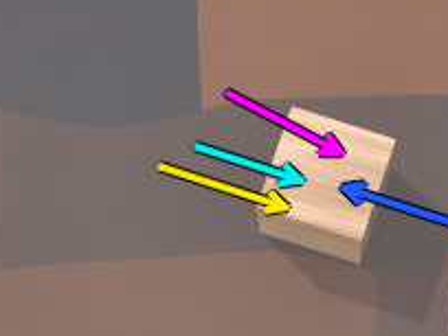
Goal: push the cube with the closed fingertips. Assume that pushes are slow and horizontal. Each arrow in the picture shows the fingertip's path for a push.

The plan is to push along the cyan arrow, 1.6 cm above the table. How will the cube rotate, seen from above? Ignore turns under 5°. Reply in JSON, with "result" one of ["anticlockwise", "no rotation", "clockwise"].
{"result": "no rotation"}
